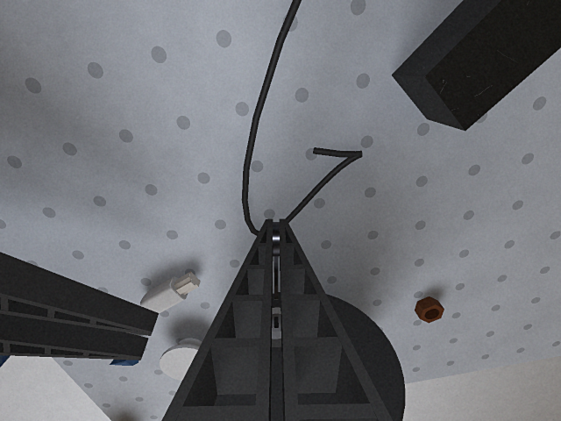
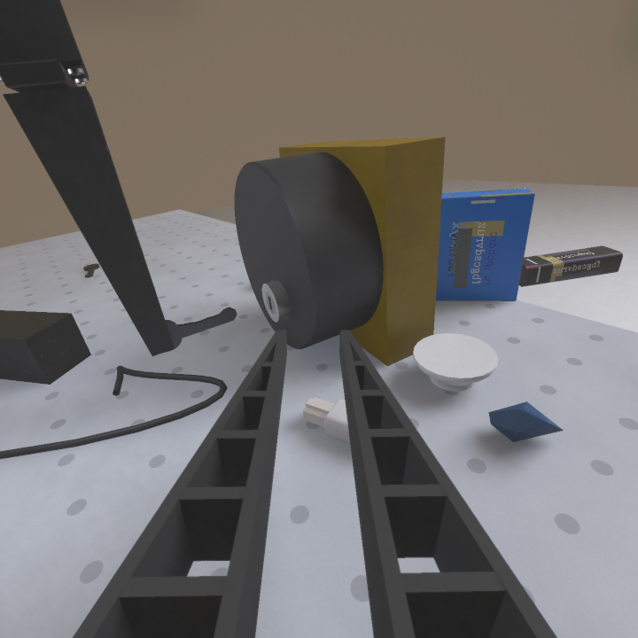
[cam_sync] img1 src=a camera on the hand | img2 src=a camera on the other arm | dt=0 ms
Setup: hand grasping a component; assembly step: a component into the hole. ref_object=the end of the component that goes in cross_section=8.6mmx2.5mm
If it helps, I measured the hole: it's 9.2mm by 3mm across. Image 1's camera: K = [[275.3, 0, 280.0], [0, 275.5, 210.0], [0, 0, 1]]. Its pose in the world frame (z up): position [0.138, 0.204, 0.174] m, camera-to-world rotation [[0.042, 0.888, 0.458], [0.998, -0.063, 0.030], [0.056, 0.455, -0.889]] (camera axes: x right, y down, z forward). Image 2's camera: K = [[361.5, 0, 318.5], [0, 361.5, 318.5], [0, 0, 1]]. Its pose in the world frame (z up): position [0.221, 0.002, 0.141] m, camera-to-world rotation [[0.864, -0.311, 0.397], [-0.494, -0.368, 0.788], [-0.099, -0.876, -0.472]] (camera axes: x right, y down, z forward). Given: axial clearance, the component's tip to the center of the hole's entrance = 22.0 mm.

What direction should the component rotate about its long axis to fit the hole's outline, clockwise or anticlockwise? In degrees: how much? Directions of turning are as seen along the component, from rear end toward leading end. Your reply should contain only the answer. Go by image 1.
2 degrees anticlockwise
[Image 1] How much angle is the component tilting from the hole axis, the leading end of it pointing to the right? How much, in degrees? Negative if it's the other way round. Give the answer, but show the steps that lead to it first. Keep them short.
Leading end at (276, 298)
50 mm back along its center line: (276, 227)
If it were straight, that would be at (271, 230)
The difference has a component of 4.4 px to the right
At about 1.83 px/mm, that's 4.4 / 1.83 = 2.4 mm
Its rear end leans asin(2.4 / 50) = 3° that way, so its leading end points to the left
Answer: -3
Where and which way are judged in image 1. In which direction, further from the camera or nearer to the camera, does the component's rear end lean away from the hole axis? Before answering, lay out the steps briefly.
Leading end at (276, 298)
50 mm back along its center line: (276, 227)
If it were straight, that would be at (271, 230)
The difference has a component of 2.0 px further from the camera
At about 0.94 px/mm, that's 2.0 / 0.94 = 2.1 mm
Its rear end leans asin(2.1 / 50) = 2° that way, so its leading end points nearer to the camera
Answer: further
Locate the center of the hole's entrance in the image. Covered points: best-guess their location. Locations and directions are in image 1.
(276, 322)
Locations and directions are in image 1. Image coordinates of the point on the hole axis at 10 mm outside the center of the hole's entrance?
(275, 311)
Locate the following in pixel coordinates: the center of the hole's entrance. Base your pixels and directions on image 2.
(270, 303)
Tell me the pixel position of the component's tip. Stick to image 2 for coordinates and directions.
(236, 312)
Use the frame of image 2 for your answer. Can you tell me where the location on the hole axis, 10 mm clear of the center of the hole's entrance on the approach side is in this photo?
(255, 307)
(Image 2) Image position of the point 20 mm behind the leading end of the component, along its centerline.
(203, 322)
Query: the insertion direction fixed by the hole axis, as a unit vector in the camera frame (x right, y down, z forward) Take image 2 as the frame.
[0.86, -0.31, 0.40]
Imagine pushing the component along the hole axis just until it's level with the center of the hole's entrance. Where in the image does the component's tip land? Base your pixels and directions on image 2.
(269, 301)
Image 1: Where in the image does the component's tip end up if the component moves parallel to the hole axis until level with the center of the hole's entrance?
(278, 322)
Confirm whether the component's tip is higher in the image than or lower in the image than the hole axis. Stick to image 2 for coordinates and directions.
higher
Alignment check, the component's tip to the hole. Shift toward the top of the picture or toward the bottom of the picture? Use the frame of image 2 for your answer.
down
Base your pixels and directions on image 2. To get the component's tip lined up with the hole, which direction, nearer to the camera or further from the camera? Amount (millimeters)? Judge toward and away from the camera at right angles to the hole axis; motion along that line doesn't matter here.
0.8 mm nearer
